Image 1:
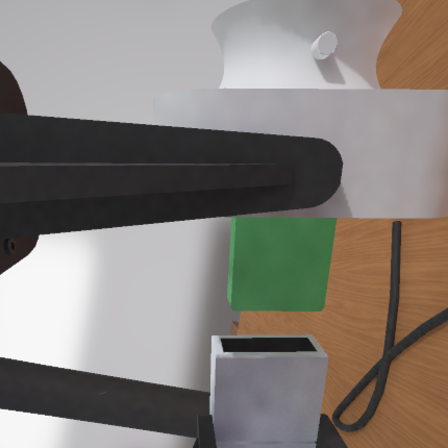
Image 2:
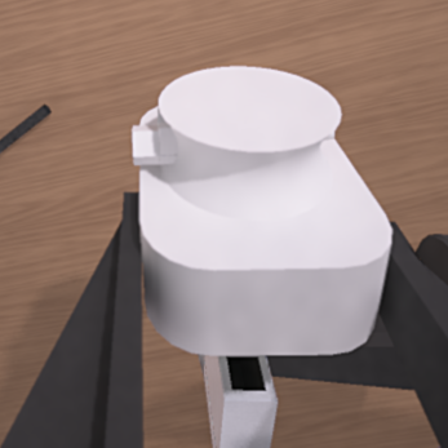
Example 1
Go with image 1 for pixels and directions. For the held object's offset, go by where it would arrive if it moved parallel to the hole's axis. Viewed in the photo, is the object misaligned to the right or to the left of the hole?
Right

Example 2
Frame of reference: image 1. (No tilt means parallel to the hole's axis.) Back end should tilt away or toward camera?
toward

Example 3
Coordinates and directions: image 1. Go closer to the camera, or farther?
Closer.
